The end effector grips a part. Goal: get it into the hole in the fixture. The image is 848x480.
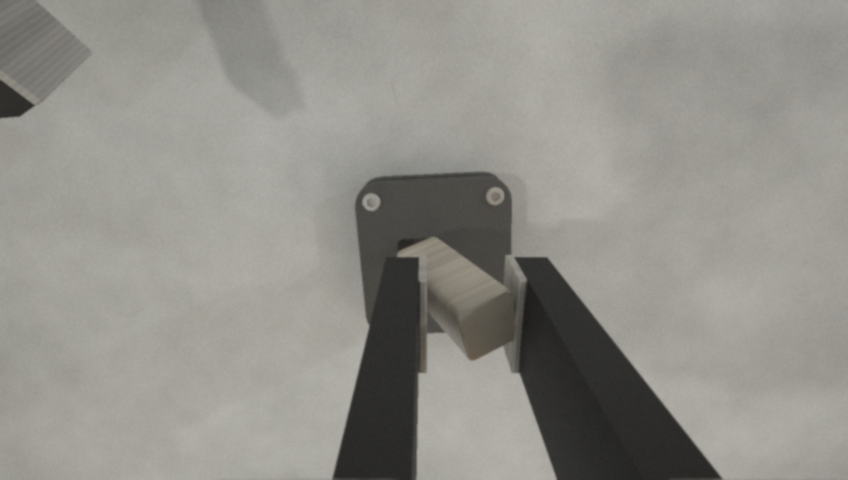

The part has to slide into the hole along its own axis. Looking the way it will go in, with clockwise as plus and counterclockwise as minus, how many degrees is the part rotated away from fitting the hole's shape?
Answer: -14°

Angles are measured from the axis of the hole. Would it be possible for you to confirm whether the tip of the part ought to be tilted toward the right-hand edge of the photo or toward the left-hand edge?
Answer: It ought to be tilted toward the right-hand edge.

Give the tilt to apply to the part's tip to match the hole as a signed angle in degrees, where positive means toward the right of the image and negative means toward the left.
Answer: +21°

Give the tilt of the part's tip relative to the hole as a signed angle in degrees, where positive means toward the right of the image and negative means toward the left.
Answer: -21°

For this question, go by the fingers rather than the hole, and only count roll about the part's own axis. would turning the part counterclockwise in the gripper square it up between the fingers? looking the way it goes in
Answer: no

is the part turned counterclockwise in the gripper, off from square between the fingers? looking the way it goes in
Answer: yes

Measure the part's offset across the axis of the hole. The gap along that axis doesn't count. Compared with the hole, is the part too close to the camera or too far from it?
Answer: Too close

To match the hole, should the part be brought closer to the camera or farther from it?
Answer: Farther
